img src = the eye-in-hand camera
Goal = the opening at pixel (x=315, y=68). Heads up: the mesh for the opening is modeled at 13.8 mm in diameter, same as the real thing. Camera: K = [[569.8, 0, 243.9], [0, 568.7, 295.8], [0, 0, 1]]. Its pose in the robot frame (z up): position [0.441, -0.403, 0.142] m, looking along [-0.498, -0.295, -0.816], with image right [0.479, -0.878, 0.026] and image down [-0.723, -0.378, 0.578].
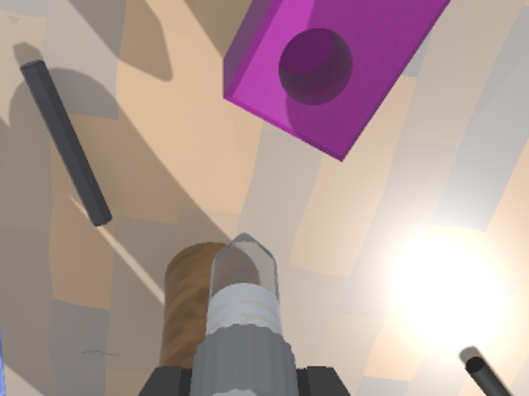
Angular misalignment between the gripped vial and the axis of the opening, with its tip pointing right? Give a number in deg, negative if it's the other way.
+2
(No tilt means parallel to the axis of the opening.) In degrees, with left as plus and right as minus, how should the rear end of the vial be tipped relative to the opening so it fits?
-2°
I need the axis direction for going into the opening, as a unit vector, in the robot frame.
[0.00, 0.00, -1.00]
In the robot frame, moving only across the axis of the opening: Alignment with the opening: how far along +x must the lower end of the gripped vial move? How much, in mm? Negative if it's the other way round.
+36.8
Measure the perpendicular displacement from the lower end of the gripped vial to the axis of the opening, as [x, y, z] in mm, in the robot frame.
[36.8, 5.0, 0.0]
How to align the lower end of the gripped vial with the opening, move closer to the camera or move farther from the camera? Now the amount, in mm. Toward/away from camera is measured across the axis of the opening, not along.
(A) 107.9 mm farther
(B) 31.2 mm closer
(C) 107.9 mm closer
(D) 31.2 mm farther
B
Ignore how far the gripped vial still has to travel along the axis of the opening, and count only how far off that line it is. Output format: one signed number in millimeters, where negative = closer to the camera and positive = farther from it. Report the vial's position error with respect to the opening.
31.2
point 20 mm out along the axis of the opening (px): (331, 100)
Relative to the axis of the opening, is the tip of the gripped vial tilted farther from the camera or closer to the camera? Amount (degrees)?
closer, 1°
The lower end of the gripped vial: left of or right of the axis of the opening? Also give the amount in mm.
left, 20.2 mm
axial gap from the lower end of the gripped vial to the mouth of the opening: 2.5 mm
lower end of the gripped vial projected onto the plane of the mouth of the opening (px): (244, 233)
